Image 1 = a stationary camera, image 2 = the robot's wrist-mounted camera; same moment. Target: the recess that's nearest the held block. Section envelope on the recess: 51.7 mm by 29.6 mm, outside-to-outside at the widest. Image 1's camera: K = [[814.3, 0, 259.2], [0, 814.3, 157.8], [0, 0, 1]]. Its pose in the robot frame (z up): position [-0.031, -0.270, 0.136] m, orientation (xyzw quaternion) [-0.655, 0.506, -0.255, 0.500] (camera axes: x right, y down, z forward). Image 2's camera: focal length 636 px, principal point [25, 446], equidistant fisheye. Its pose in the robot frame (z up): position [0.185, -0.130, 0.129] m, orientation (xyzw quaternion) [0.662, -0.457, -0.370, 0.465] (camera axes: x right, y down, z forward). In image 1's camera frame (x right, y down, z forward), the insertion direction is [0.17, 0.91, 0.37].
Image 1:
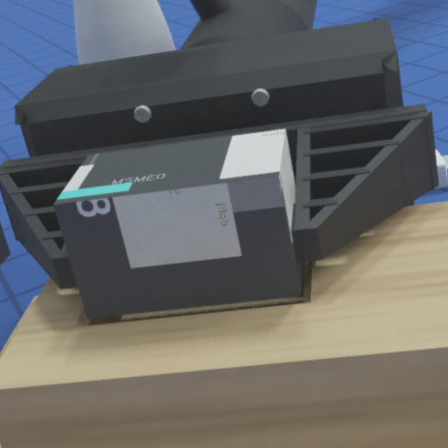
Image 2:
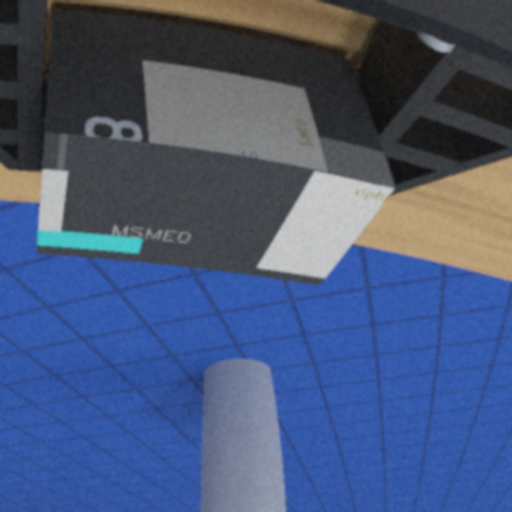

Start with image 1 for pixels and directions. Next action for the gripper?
It's lined up and straight, so push it straight in.
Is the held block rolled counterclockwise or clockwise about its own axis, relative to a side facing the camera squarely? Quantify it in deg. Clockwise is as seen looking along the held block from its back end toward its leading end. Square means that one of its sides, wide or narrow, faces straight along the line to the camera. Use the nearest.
15° clockwise
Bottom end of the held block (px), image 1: [200, 275]
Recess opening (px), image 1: [200, 276]
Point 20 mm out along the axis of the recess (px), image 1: [184, 204]
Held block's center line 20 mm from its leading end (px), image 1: [184, 203]
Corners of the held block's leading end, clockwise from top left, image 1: [116, 258], [304, 236], [300, 296], [87, 318]
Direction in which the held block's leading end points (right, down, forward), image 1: [0.17, 0.91, 0.37]
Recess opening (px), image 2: [190, 89]
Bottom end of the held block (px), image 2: [191, 89]
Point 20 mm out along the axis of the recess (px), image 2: [201, 168]
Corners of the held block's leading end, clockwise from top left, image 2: [53, 9], [349, 59], [294, 161], [45, 129]
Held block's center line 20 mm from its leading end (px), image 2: [202, 168]
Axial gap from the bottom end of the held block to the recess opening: 0.2 mm
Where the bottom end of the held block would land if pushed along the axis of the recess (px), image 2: [191, 88]
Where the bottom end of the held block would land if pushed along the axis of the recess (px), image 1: [200, 276]
